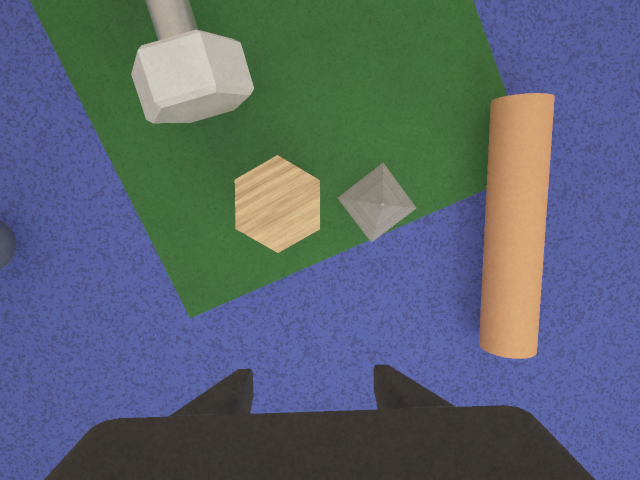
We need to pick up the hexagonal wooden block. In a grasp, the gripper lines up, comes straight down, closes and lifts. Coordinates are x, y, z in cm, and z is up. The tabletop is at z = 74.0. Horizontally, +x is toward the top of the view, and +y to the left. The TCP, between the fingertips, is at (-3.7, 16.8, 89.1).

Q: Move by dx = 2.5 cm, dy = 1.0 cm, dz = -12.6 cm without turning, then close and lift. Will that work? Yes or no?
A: No

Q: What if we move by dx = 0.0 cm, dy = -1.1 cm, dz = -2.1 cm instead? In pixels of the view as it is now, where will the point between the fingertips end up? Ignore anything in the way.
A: (340, 355)

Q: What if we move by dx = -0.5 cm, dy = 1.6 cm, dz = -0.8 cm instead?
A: (270, 383)

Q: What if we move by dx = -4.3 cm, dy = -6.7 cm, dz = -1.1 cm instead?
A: (484, 470)

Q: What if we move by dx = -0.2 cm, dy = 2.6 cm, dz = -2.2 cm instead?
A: (248, 359)

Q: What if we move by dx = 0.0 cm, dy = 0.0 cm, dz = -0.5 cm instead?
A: (313, 374)

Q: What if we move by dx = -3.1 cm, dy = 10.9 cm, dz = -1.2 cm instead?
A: (28, 444)

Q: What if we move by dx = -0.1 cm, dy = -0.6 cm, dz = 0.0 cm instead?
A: (330, 384)
